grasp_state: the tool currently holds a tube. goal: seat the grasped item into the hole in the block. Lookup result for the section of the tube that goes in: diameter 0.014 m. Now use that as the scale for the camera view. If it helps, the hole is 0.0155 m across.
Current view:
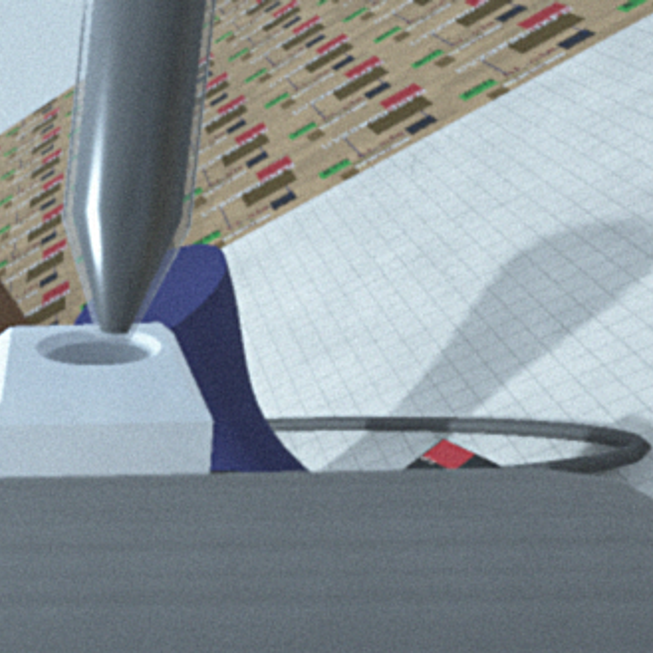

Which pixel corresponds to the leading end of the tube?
(113, 340)
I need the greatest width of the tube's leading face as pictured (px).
31
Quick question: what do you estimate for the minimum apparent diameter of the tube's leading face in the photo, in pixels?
2
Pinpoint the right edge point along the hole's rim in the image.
(149, 345)
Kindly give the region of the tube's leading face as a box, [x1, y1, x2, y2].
[98, 338, 129, 342]
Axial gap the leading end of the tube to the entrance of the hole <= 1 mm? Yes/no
No
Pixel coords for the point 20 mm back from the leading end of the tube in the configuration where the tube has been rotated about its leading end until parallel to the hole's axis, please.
(116, 147)
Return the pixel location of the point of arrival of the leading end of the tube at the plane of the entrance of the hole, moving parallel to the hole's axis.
(112, 425)
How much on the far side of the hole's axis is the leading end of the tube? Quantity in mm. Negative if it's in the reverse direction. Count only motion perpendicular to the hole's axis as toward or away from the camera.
-32
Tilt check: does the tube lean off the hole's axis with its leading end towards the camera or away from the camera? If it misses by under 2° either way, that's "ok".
Towards
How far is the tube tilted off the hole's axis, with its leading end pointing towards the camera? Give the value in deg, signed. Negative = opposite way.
20
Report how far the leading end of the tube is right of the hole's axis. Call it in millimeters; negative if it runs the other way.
2
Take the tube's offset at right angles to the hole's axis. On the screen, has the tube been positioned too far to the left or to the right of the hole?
It has been positioned too far to the right.
